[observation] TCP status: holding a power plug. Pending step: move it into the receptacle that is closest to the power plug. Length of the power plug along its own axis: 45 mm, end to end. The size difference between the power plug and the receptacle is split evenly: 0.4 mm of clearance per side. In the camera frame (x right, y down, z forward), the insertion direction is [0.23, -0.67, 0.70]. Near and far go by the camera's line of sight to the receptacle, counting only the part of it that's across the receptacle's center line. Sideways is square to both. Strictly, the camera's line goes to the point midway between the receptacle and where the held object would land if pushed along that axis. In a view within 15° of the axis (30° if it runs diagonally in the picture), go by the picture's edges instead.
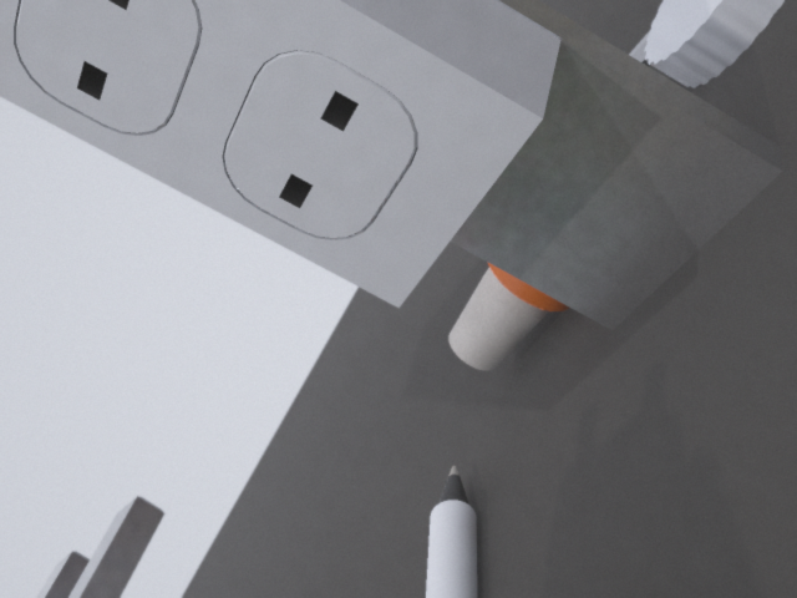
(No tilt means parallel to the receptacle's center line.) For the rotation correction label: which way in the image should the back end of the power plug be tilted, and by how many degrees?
Right, 2.0°
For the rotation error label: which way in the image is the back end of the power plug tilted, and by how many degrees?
Left, 2.0°
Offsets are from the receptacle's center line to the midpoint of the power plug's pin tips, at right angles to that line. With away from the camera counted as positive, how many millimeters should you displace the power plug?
-6.0 mm
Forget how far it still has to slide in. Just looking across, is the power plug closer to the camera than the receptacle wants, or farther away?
farther away
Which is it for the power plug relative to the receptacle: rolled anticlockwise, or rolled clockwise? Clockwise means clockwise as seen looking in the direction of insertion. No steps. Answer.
clockwise
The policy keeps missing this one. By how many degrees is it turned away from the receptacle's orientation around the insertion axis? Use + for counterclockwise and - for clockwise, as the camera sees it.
-10.5°
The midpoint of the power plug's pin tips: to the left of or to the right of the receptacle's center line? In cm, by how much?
0.11 cm left
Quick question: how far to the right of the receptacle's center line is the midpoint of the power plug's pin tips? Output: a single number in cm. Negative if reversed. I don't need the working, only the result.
-0.11
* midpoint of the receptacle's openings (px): (316,153)
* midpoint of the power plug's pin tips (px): (108,537)
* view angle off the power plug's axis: 64.7 degrees
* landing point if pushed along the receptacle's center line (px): (300,171)
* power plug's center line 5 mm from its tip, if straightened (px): (91,571)
